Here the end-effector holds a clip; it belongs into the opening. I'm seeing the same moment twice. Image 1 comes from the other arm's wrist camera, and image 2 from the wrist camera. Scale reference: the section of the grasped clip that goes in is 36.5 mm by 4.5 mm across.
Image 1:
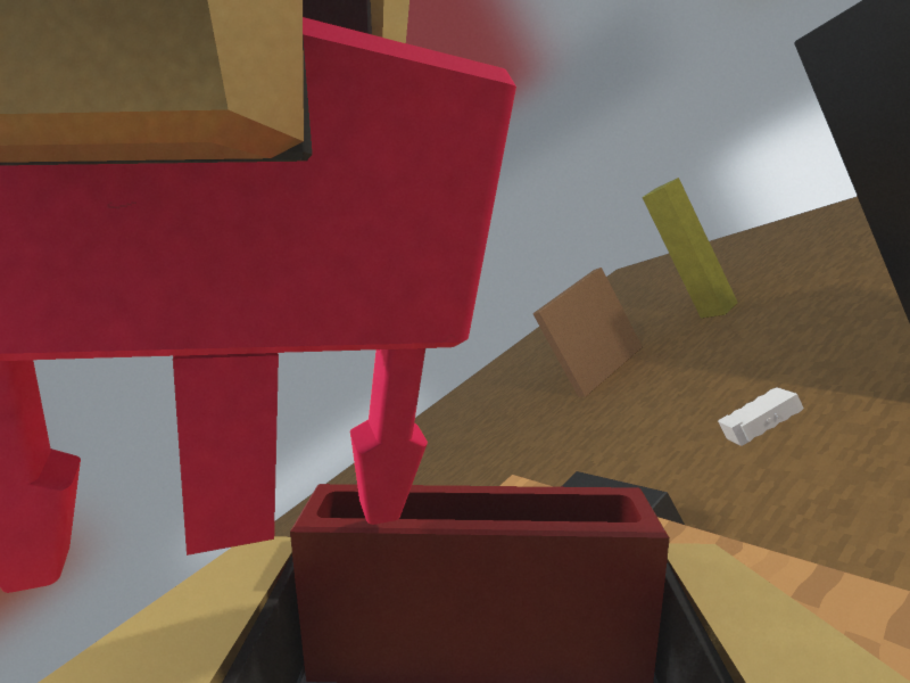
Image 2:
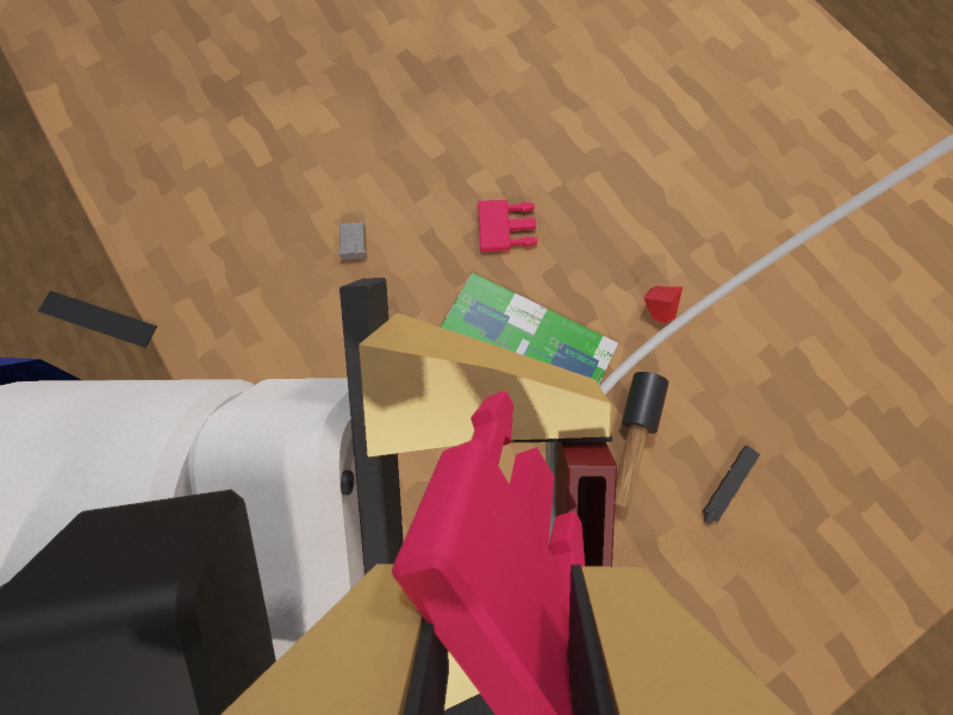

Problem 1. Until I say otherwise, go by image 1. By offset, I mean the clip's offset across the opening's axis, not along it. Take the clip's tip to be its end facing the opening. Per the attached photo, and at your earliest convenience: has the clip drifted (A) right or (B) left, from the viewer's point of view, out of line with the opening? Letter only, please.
B

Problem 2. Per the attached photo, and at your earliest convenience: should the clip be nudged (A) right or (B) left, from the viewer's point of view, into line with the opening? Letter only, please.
A

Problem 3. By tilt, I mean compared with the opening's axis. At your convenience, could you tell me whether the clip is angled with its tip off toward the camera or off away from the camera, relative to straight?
Away

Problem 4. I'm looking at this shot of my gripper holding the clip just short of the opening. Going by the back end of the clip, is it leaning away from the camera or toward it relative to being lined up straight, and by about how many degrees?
Toward the camera, 11°

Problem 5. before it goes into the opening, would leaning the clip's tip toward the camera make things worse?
no

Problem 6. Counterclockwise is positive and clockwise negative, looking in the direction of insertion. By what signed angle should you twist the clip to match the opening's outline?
-27°

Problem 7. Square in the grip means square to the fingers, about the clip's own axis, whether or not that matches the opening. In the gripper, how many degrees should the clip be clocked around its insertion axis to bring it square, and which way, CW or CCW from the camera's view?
27° CW

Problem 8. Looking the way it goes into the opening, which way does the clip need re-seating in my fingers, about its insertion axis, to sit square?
Clockwise

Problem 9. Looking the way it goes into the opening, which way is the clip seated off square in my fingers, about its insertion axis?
Counterclockwise

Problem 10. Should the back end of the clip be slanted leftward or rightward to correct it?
It should be slanted leftward.

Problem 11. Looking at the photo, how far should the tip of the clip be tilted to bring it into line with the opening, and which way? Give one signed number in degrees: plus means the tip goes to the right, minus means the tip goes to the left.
8°

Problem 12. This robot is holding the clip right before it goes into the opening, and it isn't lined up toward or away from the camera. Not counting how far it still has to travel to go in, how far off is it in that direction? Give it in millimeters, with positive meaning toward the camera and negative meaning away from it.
+5 mm

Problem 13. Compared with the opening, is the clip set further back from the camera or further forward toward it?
Further forward

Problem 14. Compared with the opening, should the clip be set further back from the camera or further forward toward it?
Further back
